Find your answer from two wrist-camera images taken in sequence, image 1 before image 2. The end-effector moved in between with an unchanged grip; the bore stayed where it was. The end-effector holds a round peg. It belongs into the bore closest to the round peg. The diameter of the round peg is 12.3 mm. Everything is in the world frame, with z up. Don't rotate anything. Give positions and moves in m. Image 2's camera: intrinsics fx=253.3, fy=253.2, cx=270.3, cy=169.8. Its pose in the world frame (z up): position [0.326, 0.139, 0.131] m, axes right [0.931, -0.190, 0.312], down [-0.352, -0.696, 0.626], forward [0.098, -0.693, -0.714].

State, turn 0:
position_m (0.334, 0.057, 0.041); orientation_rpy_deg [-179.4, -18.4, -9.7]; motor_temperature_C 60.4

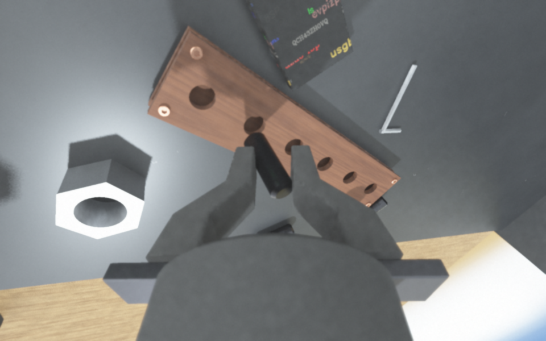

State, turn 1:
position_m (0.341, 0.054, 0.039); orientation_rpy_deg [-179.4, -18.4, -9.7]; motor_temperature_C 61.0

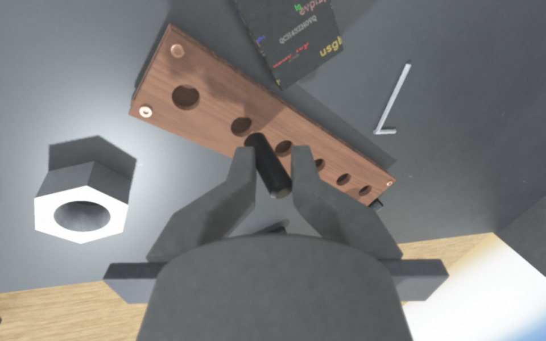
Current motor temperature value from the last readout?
61.0 C
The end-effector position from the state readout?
(0.341, 0.054, 0.039)
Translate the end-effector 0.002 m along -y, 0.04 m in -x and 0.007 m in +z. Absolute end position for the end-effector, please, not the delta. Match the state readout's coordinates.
(0.301, 0.052, 0.046)
